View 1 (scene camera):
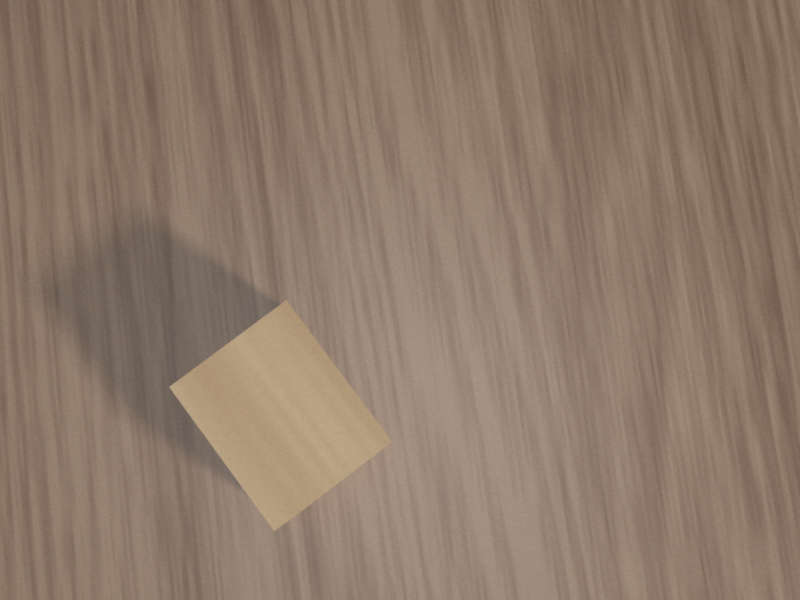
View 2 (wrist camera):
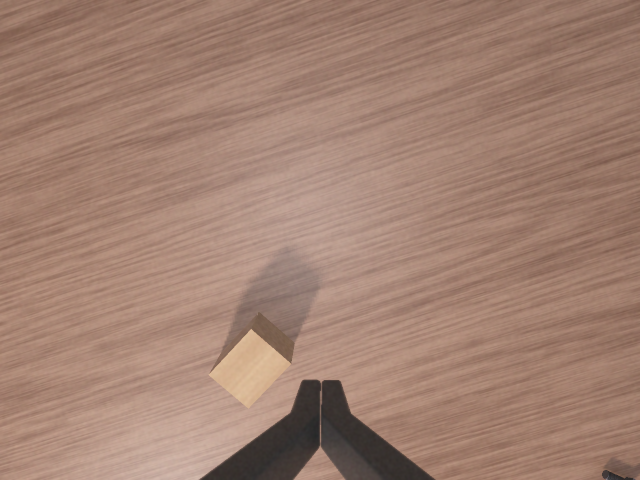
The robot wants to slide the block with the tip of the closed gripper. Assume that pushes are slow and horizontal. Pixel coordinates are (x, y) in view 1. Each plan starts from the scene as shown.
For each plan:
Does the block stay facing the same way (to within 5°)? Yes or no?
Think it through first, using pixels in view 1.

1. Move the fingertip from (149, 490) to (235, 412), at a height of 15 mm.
Center of mass: (287, 416)
Looking along the push, its line passes 9 mm left of the center of mass.
Pushing on the left turns it clockwise.
Answer: No

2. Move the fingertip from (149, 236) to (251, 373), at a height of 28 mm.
Center of mass: (287, 416)
The line of the push goes through the center of mass.
That leaves almost no lever to turn it.
Answer: Yes
